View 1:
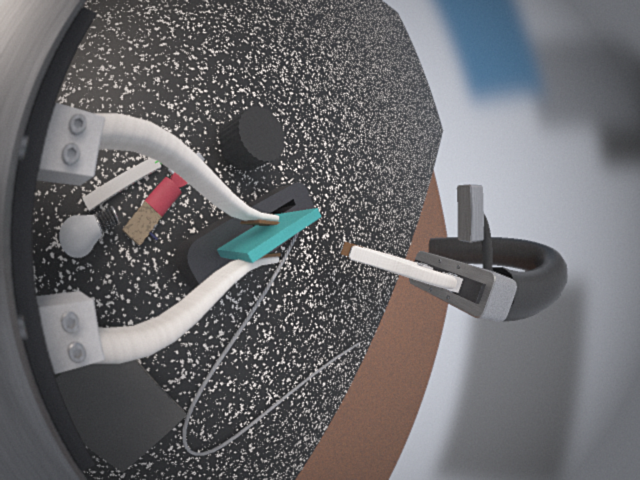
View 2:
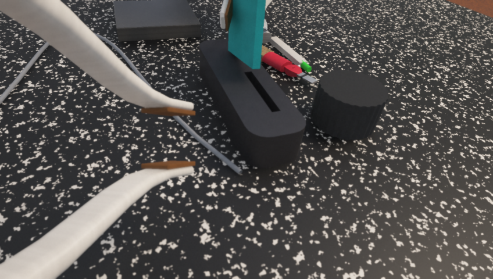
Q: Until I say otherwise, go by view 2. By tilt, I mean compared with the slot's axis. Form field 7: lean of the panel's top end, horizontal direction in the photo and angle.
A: Left, 2°
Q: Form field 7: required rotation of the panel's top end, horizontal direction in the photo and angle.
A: Right, 2°
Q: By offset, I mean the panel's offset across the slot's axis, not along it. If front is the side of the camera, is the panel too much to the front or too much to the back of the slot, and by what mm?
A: Too much to the back, 30.2 mm.
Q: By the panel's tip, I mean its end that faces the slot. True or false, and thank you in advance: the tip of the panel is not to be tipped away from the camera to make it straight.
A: False
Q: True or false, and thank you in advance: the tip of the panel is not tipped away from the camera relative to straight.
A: True
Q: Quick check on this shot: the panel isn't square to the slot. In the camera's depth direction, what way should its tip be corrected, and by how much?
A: Away from the camera, 11°
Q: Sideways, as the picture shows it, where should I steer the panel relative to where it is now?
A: Further right
